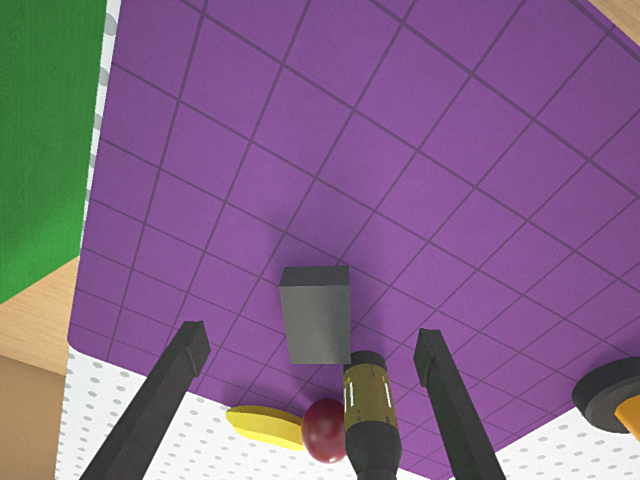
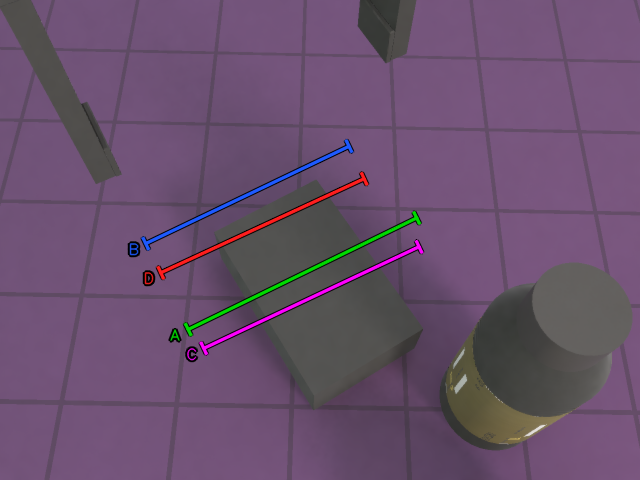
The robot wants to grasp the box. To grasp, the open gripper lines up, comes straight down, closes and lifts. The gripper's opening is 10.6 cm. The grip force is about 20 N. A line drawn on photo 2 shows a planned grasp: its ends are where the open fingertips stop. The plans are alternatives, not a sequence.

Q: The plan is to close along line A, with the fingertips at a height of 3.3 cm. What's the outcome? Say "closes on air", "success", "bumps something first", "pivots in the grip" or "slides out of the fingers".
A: closes on air

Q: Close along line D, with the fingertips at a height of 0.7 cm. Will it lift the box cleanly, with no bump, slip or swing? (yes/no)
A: yes

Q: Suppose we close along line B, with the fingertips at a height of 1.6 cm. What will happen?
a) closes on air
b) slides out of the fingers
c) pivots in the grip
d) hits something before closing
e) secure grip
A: a
